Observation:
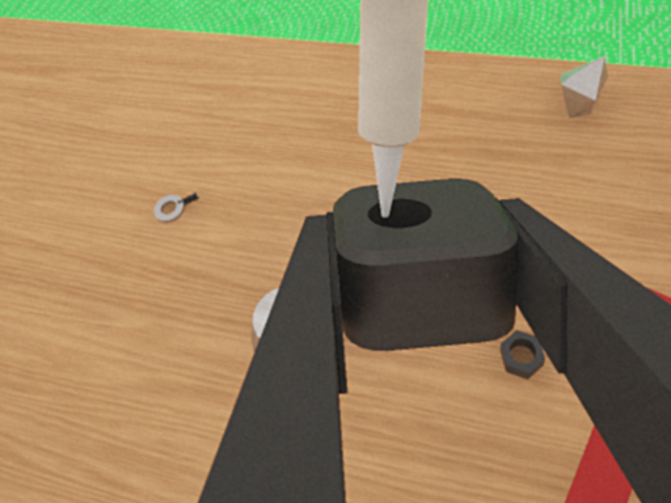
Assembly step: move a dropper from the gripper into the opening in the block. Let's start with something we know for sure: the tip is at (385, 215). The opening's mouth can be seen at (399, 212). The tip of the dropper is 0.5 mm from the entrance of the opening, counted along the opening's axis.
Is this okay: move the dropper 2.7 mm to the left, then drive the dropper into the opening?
Not yet. That move goes the wrong way. Swing the dropper's tail end 5° to the left and 8° away from the viewer, pivoting on its tip. Move the dropper 2.7 mm to the right. Then guide it straight in.
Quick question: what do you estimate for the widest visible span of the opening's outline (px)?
64
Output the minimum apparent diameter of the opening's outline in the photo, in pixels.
30
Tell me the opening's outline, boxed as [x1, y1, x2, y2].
[367, 198, 432, 228]
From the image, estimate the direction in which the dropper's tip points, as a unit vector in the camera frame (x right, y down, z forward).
[-0.01, 0.89, 0.46]
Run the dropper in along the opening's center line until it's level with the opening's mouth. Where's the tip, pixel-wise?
(385, 217)
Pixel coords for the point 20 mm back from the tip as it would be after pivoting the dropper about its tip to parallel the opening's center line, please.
(380, 114)
